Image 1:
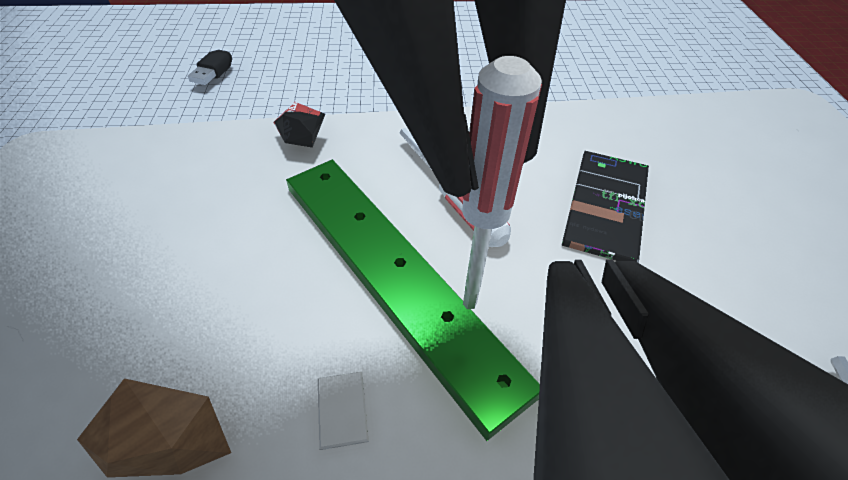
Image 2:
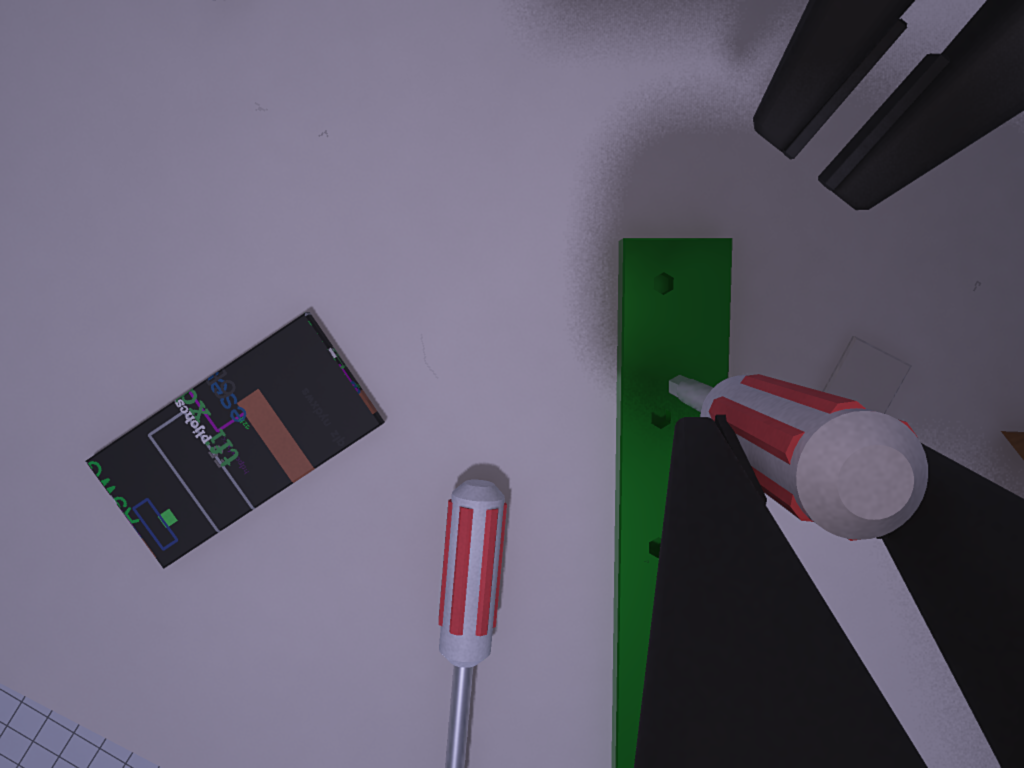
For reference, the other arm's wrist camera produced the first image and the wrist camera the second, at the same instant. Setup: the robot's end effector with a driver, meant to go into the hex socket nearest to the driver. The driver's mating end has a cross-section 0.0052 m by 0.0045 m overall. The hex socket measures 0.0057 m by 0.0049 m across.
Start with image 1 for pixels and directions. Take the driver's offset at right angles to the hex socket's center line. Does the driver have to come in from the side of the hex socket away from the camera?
No
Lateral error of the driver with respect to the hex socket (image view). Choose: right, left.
Right
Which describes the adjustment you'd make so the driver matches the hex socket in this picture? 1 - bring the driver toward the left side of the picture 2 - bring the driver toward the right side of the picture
1
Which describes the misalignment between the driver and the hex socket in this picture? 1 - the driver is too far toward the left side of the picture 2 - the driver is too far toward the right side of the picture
2
